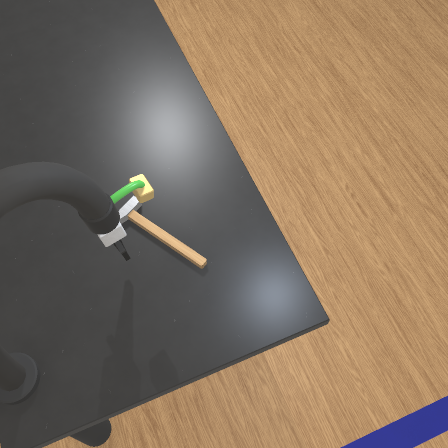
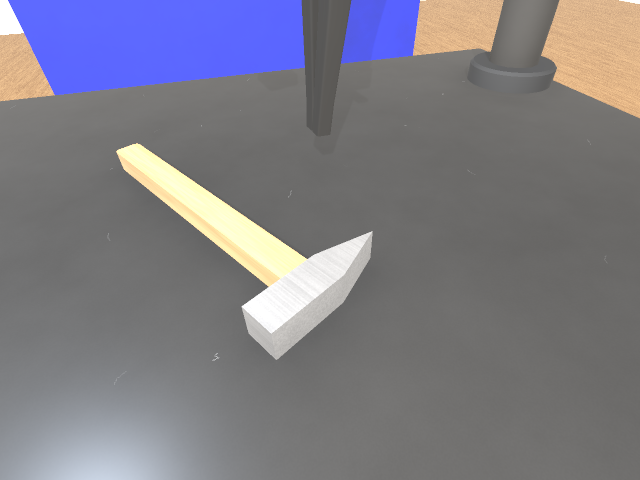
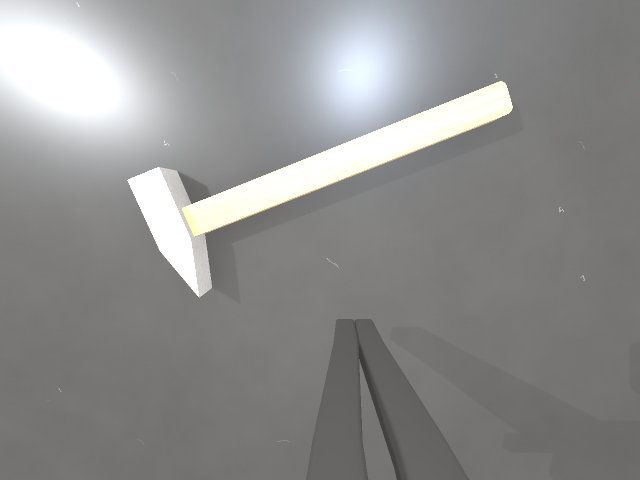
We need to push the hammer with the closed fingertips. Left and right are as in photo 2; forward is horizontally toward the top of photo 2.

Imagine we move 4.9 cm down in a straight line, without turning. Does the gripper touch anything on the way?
Yes.
